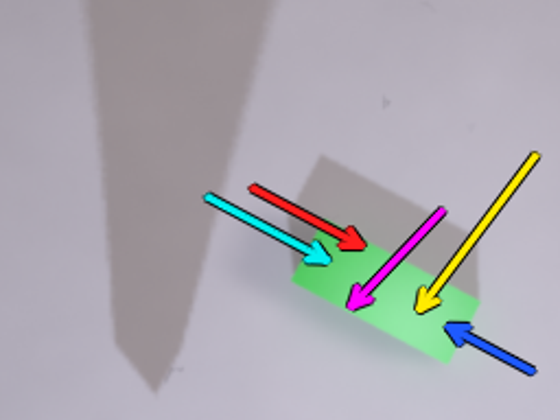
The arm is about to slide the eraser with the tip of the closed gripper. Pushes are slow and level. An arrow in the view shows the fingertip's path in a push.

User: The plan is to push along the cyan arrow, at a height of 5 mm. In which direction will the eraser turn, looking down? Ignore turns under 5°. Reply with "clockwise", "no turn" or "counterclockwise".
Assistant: no turn

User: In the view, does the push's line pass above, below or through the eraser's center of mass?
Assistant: Through it

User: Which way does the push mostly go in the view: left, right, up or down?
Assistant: right
